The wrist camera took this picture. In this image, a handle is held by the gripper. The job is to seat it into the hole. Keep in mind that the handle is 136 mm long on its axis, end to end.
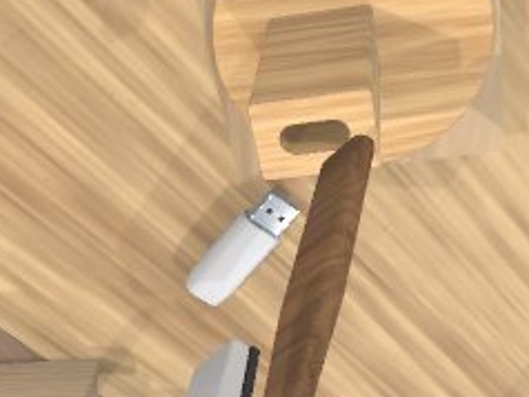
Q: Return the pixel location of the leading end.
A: (349, 148)

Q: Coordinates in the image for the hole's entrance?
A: (314, 137)

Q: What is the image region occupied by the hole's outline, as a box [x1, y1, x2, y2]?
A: [279, 119, 350, 154]

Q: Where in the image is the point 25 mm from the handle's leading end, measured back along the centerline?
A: (334, 210)

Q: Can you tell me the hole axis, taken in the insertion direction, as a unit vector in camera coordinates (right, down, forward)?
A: [0.07, -0.63, 0.77]

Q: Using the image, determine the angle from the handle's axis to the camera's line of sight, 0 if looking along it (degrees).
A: 32°

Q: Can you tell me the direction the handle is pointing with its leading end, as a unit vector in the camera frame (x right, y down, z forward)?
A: [0.18, -0.66, 0.73]

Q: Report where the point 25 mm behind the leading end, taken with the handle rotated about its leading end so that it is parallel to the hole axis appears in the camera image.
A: (347, 206)

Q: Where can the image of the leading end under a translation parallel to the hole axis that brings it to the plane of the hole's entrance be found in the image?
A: (351, 117)

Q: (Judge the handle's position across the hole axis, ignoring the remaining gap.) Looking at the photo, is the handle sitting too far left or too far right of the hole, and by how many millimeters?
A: Too far right, 8.6 mm

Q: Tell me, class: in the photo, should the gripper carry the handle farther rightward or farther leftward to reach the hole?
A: It should carry it farther leftward.

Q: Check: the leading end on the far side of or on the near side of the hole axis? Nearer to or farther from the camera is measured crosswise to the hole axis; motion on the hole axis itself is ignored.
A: Near side

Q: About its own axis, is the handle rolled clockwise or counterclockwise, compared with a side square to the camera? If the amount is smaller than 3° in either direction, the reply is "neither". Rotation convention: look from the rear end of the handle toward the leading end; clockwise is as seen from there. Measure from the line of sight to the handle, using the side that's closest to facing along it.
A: Clockwise

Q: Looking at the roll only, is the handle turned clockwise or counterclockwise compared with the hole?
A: Counterclockwise

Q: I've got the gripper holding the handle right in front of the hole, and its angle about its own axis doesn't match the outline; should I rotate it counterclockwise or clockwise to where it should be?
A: Rotate it 37° clockwise.

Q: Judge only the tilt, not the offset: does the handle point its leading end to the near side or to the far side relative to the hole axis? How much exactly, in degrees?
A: Near side, 3°
